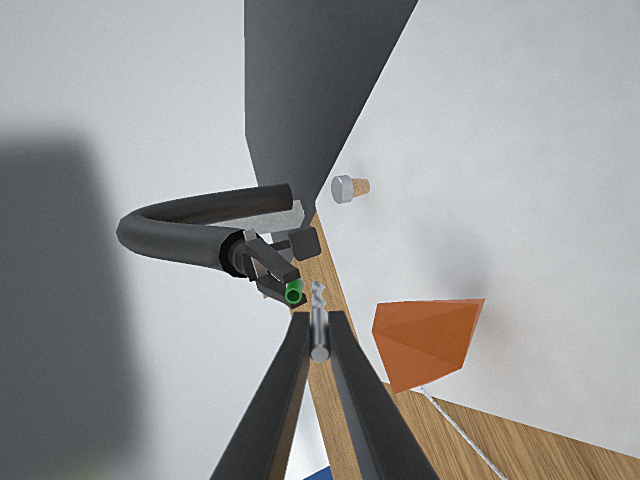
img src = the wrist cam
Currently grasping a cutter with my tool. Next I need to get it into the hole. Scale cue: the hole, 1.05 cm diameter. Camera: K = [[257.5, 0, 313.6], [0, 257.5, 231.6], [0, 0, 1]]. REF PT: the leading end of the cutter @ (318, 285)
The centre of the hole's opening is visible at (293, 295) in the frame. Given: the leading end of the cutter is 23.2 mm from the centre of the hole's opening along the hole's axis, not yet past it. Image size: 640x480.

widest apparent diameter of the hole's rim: 13 px
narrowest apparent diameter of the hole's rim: 12 px
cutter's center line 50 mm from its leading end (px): (319, 321)
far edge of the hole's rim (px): (293, 301)
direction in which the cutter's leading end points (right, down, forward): [0.01, -0.19, 0.98]
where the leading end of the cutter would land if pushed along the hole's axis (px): (317, 273)
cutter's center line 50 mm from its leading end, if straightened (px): (320, 323)
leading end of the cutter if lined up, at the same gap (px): (291, 310)
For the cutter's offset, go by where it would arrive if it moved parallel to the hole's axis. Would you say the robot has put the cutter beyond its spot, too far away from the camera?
No
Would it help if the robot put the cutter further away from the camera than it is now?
Yes
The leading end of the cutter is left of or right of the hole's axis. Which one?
right
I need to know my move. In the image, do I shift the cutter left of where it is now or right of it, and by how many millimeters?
Left of it, 18.8 mm
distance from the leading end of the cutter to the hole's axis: 28.3 mm
